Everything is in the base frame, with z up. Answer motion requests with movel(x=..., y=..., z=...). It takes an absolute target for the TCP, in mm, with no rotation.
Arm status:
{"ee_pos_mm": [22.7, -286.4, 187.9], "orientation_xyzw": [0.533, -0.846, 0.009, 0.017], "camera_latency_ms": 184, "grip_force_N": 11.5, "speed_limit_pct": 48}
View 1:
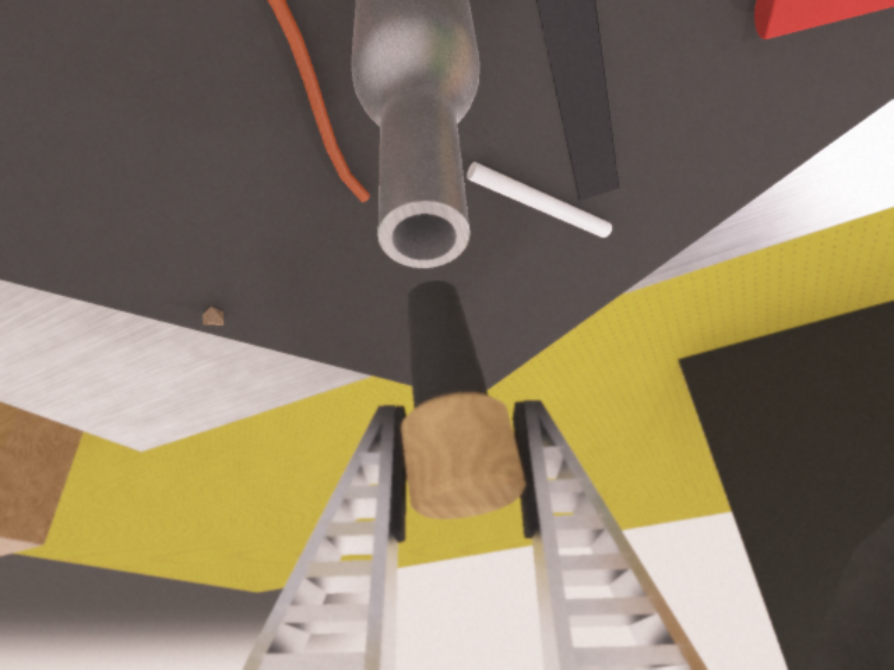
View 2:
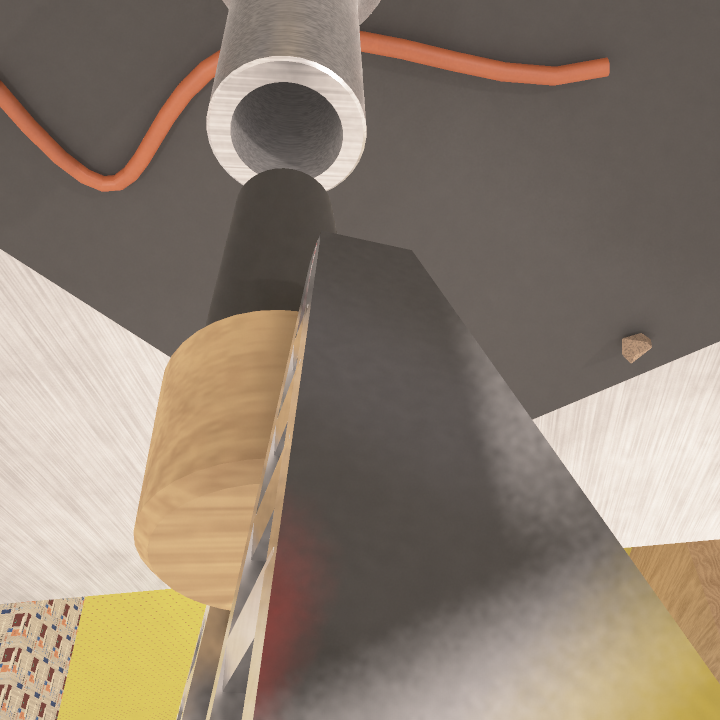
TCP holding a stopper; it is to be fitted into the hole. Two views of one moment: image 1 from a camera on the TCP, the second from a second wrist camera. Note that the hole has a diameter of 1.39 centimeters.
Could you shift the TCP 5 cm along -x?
movel(x=-27.3, y=-286.4, z=187.9)
